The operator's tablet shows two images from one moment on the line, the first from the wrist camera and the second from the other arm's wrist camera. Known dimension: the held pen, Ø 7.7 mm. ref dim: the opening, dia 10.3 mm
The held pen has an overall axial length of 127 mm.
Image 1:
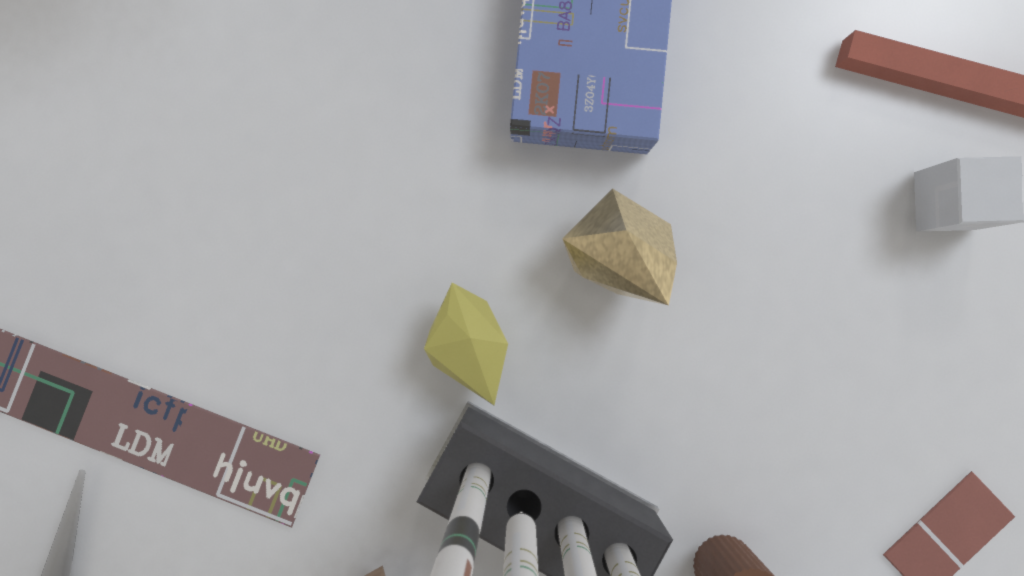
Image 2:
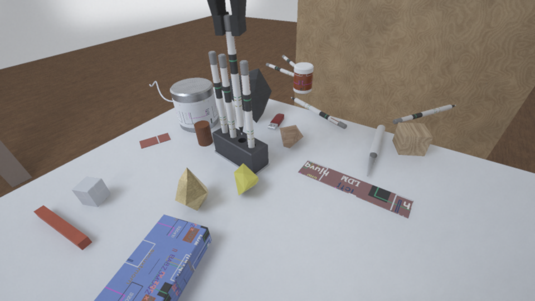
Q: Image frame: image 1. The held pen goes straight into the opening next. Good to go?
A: Yes. It's lined up and straight, so guide it straight in.
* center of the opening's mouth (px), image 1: [524, 506]
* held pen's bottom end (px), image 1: [521, 513]
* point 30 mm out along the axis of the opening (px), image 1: [524, 541]
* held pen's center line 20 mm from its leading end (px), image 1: [520, 537]
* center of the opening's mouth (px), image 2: [242, 140]
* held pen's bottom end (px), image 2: [241, 134]
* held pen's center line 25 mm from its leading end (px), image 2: [239, 116]
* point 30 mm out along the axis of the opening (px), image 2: [239, 118]
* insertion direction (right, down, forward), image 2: [0.03, 0.79, 0.62]
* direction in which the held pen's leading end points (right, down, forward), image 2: [0.04, 0.79, 0.62]
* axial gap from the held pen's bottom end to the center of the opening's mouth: 8.9 mm
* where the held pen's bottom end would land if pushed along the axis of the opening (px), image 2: [242, 140]
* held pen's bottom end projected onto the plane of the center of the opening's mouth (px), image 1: [521, 504]
